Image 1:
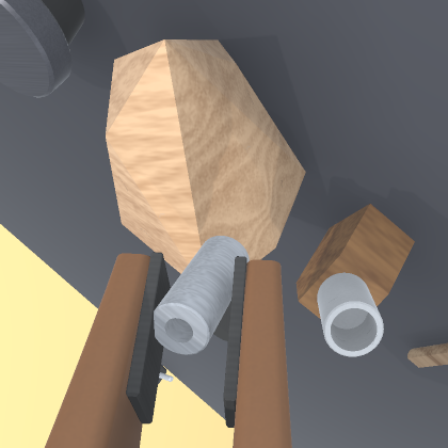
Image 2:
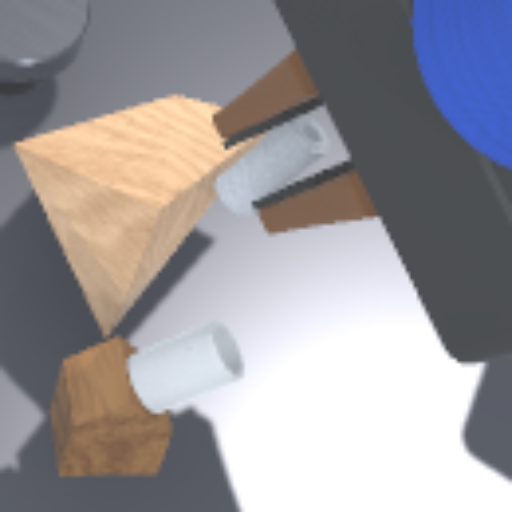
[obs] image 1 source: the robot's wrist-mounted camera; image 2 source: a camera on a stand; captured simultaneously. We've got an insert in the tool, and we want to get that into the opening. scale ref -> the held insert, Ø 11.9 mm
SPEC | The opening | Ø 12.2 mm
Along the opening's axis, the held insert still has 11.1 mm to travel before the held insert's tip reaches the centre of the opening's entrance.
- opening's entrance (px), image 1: (353, 329)
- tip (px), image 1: (224, 258)
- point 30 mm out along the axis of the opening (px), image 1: (372, 389)
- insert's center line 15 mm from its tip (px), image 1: (202, 293)
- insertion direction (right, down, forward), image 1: [0.00, -0.26, 0.97]
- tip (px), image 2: (233, 195)
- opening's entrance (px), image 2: (227, 349)
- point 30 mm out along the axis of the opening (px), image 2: (339, 304)
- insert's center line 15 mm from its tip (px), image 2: (274, 162)
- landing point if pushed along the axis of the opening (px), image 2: (195, 212)
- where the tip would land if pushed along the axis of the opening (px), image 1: (228, 245)

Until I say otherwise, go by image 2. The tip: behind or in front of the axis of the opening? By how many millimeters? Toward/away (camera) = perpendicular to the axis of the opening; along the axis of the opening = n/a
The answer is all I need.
20 mm behind

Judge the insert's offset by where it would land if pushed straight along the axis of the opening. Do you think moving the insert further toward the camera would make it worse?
No

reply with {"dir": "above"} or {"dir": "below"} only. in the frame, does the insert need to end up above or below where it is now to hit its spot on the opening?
{"dir": "below"}

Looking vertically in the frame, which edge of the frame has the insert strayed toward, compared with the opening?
The top edge

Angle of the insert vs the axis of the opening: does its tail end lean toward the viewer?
yes

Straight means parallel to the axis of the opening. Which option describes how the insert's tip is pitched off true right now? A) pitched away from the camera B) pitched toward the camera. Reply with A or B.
A

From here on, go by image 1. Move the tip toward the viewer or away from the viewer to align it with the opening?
away

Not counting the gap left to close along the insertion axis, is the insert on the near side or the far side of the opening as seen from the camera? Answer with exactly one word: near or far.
near
